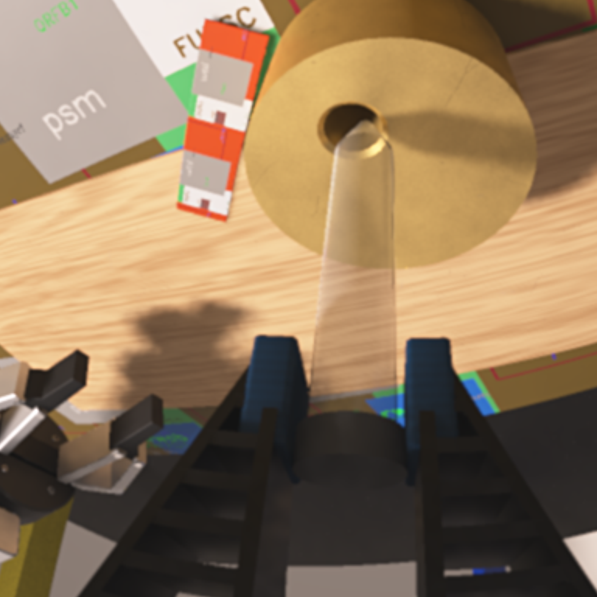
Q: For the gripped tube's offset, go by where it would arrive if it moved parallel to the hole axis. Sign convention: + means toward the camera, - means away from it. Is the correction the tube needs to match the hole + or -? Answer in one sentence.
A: The correction is -.

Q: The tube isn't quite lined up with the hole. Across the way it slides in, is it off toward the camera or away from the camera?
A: toward

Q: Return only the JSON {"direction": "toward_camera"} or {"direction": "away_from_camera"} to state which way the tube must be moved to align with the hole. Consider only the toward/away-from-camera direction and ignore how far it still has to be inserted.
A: {"direction": "away_from_camera"}

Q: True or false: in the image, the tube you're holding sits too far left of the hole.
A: False
